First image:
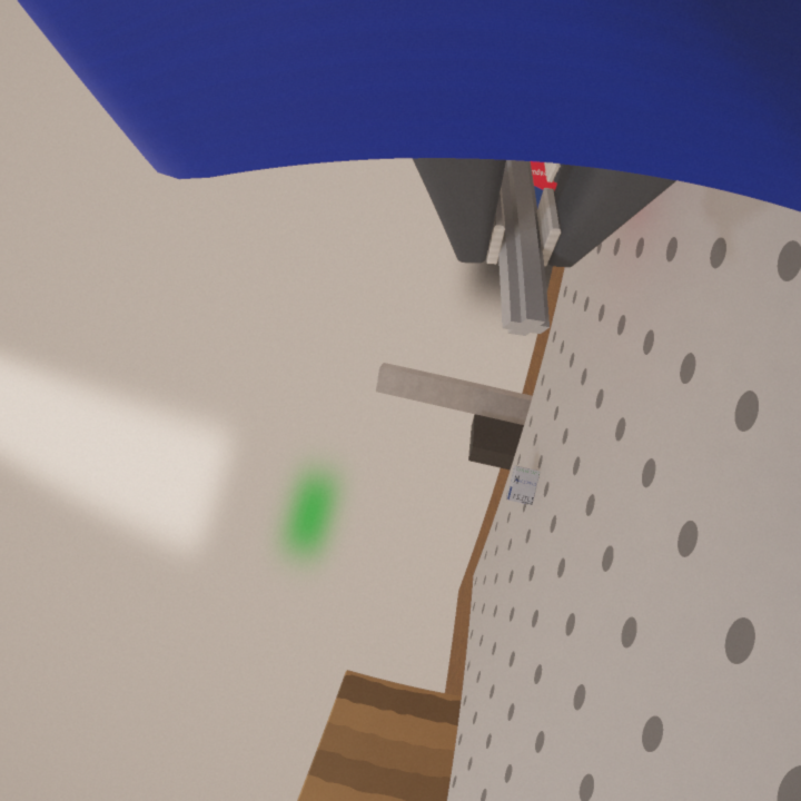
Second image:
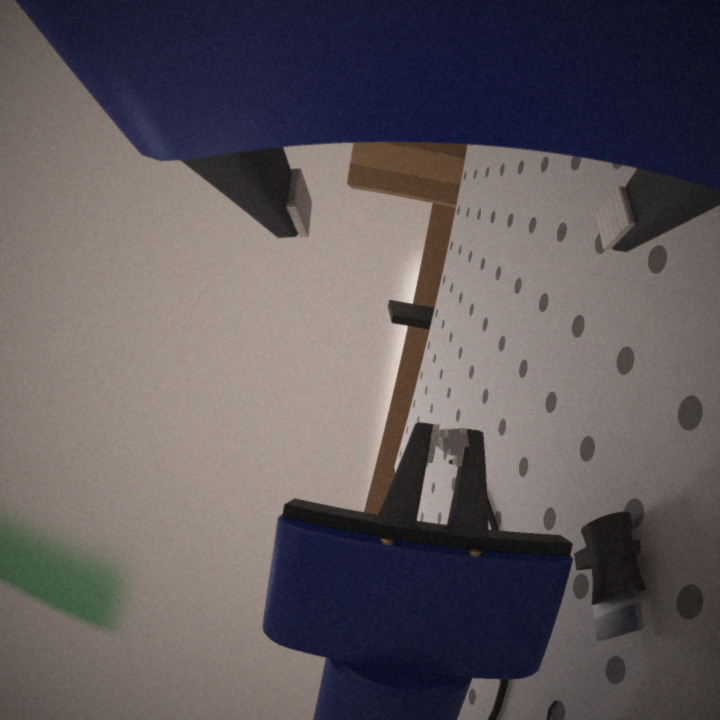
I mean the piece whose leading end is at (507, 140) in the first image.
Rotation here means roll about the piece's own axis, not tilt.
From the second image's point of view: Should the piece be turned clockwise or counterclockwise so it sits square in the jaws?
Clockwise

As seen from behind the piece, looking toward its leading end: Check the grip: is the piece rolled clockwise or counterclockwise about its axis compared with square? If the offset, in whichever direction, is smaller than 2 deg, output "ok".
Clockwise
